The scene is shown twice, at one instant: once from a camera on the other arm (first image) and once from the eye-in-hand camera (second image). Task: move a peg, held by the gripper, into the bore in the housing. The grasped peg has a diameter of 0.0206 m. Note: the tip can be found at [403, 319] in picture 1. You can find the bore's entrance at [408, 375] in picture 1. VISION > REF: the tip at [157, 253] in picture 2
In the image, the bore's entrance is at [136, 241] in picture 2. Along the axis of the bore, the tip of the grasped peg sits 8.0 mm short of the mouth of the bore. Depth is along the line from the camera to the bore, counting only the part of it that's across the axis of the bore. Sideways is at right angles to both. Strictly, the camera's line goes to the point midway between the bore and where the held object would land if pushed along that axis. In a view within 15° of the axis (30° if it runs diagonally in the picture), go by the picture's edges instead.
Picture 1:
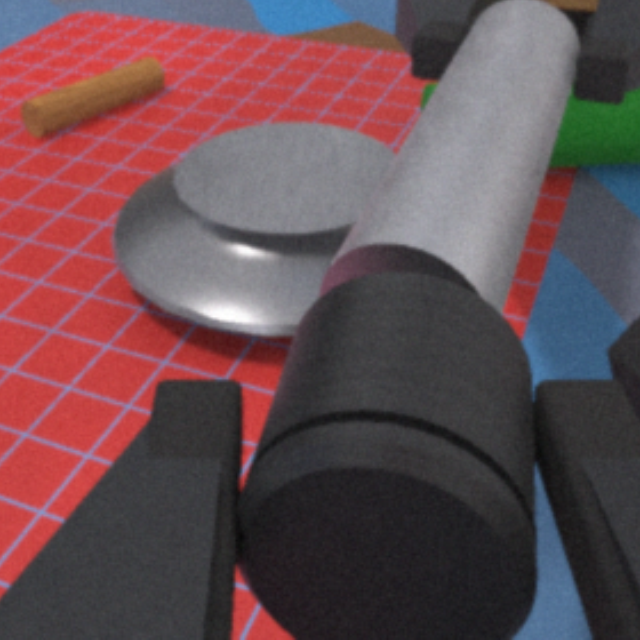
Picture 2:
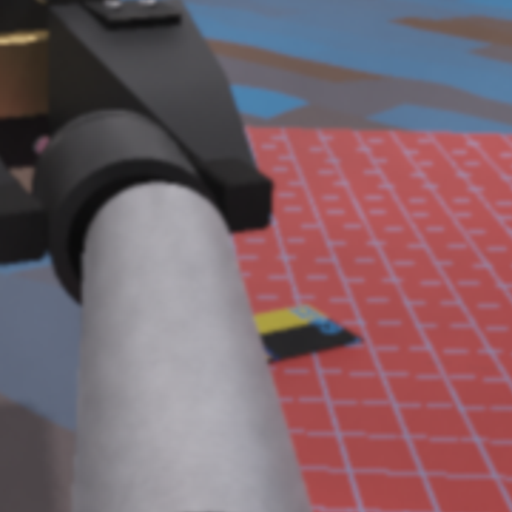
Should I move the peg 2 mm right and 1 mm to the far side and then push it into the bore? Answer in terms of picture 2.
No. That move goes the wrong way. Swing the peg's rear end 7 degrees right and 7 degrees to the far side, pivoting on its tip. Move the peg 2 mm left and 1 mm to the far side. Then push it straight in.
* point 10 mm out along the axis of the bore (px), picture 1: [416, 320]
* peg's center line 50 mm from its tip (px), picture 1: [488, 128]
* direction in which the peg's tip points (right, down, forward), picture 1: [-0.37, 0.40, -0.84]
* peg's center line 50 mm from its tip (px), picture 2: [178, 421]
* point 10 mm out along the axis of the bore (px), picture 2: [150, 268]
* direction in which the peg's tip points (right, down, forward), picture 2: [0.05, -0.26, 0.96]
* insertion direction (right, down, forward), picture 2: [-0.12, -0.31, 0.94]
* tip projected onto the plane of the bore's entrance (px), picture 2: [146, 232]
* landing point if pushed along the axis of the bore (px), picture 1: [395, 363]
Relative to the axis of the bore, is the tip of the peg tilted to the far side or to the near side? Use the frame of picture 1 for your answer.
far side
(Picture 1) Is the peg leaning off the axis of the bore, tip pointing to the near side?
no
